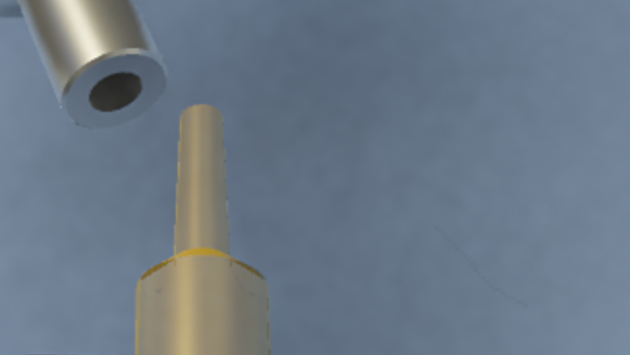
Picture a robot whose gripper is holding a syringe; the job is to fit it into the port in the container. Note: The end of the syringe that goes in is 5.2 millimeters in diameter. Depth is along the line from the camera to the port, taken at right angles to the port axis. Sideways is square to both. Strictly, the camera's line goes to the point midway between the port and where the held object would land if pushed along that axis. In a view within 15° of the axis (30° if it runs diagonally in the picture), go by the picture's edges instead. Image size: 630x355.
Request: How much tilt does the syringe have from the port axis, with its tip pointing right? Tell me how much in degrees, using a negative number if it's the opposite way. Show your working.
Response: Tip at (201, 117)
20 mm back along its center line: (202, 288)
If it were straight, that would be at (279, 275)
The difference has a component of 75.1 px left
At about 11.14 px/mm, that's 75.1 / 11.14 = 6.7 mm
Its tail end leans asin(6.7 / 20) = 20° that way, so its tip points right
Answer: 20
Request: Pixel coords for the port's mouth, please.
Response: (115, 92)
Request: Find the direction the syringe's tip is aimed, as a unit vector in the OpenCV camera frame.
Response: [0.10, -0.82, 0.57]
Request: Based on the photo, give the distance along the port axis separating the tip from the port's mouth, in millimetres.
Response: 6.6
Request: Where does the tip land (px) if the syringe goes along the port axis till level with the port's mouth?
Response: (178, 71)
